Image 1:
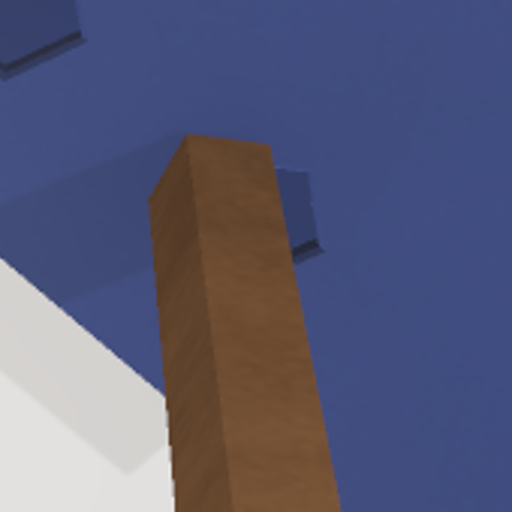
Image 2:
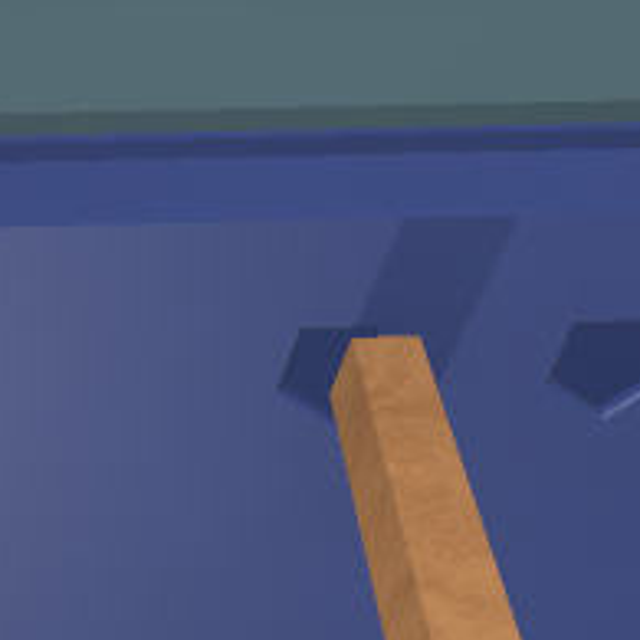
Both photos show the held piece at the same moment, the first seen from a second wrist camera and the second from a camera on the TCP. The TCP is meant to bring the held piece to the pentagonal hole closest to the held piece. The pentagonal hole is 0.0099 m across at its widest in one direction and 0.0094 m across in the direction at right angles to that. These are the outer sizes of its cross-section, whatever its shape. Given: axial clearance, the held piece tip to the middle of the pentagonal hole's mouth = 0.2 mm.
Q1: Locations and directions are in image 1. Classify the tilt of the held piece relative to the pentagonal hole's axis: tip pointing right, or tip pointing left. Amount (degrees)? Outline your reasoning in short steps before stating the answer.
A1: Tip at (217, 185)
30 mm back along its center line: (254, 437)
If it were straight, that would be at (257, 436)
The difference has a component of 2.9 px left
At about 17.0 px/mm, that's 2.9 / 17.0 = 0.2 mm
Its back end leans asin(0.2 / 30) = 0° that way
Final answer: 0°
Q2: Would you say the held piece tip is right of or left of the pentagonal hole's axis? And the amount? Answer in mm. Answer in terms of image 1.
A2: left, 2.2 mm
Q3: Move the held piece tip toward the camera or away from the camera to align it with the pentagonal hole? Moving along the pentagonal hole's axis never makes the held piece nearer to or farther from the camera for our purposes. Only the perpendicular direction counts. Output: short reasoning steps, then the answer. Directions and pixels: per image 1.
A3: Image 1: tip at (217, 185), pentagonal hole at (255, 220)
Image 2: tip at (383, 374), pentagonal hole at (337, 373)
Let g be the gap along the axis, d the offset away from image 1's camera, and s the offset to the right in image 1
s ≈ -2.2 mm
In image 1 it looks -2.9 mm out along the axis: 0.51 g + 0.86 d + 0.01 s = -2.9
In image 2 it looks 1.0 mm out along the axis: 0.52 g - 0.64 d + 0.56 s = 1.0
Solving: g = 0.1 mm, d = -3.4 mm
Final answer: away
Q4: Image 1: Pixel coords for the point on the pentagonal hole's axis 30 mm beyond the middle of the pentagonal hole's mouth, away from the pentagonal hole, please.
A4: (302, 476)
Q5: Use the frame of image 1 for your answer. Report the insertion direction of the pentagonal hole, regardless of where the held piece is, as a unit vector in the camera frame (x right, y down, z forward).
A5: [0.05, -0.36, 0.93]
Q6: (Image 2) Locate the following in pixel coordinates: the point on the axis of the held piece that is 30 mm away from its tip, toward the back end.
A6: (442, 584)
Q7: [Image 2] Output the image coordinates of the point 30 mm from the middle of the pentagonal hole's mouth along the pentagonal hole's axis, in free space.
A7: (387, 584)
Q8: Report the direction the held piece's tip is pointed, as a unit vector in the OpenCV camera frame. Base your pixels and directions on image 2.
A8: [-0.04, -0.38, 0.92]
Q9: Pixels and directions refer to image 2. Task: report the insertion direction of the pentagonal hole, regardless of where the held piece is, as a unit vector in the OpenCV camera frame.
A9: [-0.04, -0.39, 0.92]
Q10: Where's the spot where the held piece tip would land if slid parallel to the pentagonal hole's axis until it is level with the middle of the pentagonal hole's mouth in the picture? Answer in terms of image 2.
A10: (383, 373)
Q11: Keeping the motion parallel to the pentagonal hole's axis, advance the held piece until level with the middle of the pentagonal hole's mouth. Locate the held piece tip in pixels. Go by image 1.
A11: (217, 184)
